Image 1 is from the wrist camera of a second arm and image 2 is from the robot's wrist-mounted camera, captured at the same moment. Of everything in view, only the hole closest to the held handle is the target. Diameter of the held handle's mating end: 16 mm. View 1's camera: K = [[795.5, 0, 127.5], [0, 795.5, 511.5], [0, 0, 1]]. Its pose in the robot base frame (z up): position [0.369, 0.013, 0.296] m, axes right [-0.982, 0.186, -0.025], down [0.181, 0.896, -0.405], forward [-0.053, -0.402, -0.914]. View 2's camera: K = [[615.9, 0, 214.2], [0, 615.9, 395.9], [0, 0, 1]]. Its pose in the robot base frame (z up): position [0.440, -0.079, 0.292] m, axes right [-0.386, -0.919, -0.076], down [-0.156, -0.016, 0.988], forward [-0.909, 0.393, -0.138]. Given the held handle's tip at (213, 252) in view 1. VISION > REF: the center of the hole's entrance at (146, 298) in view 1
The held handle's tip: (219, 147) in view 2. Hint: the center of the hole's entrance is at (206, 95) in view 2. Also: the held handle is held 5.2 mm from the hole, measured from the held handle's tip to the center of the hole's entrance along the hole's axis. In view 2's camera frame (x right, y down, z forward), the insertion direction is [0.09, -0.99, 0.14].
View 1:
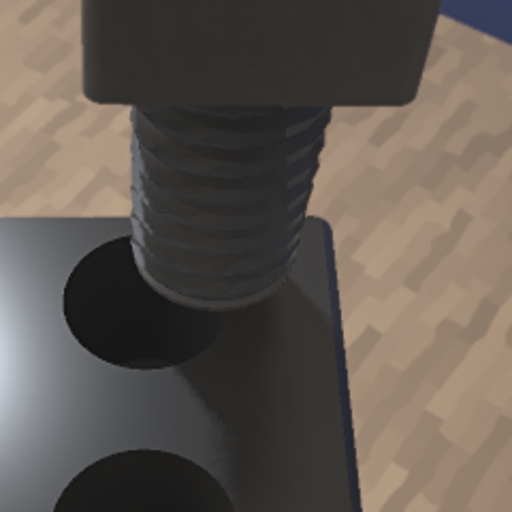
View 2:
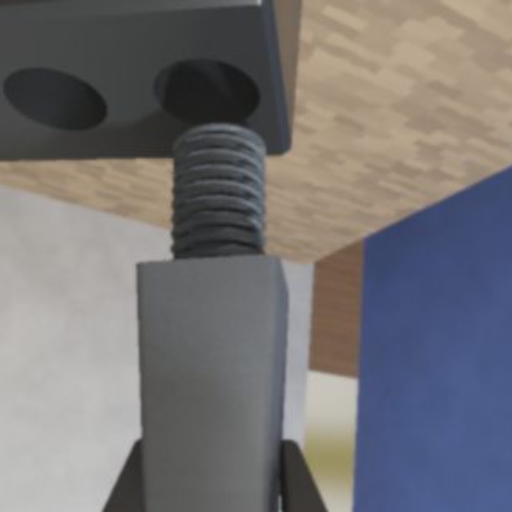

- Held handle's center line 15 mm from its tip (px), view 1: (229, 111)
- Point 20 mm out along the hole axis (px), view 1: (145, 135)
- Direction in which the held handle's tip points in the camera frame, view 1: [0.01, 0.46, 0.89]
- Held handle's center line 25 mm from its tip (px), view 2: (218, 292)
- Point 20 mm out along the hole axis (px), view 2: (195, 214)
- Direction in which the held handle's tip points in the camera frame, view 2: [0.01, -0.99, 0.13]
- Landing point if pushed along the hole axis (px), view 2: (222, 118)
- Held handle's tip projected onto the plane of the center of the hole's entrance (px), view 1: (209, 288)

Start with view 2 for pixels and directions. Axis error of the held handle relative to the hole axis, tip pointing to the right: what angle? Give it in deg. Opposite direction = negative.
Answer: -4.3

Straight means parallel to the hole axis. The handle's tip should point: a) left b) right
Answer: b

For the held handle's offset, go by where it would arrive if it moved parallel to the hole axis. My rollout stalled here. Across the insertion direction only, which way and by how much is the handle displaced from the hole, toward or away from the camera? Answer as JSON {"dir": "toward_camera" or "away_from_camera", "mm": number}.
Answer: {"dir": "away_from_camera", "mm": 5.9}

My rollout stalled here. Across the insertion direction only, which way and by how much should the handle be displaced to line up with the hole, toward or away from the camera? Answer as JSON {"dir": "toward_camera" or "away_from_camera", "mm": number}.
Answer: {"dir": "toward_camera", "mm": 5.9}

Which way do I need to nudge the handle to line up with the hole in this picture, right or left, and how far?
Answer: Left, 2.9 mm

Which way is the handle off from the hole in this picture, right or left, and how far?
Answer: Right, 2.9 mm
